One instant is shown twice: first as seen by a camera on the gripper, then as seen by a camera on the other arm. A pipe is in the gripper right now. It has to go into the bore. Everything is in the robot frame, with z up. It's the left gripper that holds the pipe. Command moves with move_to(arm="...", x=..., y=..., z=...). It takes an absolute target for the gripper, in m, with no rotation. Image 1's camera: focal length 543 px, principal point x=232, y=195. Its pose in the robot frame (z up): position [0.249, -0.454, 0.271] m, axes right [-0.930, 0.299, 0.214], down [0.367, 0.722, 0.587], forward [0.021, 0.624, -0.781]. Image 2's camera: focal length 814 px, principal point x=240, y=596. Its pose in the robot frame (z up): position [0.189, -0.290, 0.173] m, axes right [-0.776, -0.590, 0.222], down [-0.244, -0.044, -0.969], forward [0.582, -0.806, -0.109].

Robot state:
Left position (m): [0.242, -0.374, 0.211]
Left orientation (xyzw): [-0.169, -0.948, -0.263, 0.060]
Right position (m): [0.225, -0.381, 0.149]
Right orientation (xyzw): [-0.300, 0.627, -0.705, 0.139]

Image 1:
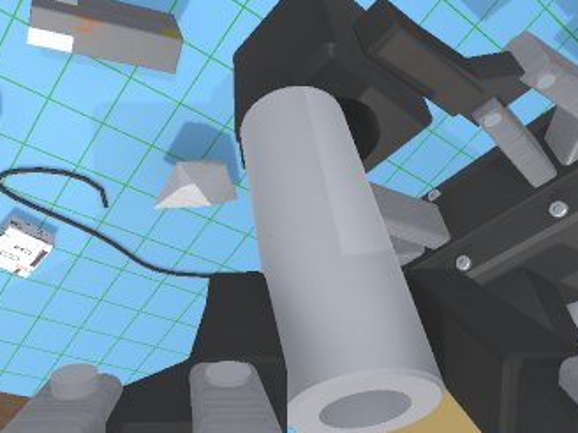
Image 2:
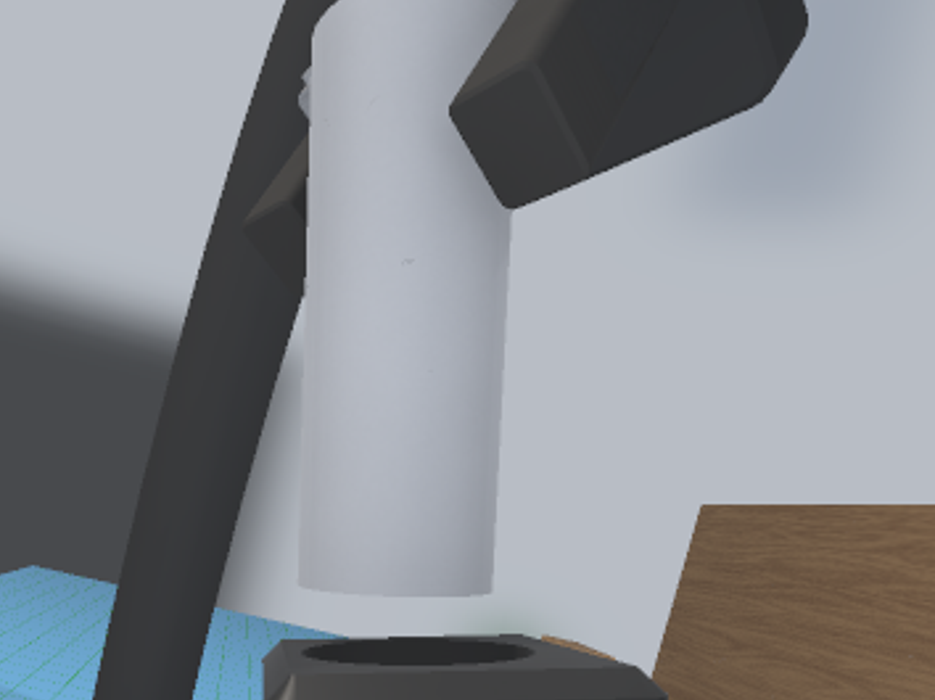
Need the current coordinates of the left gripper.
[0.242, -0.374, 0.211]
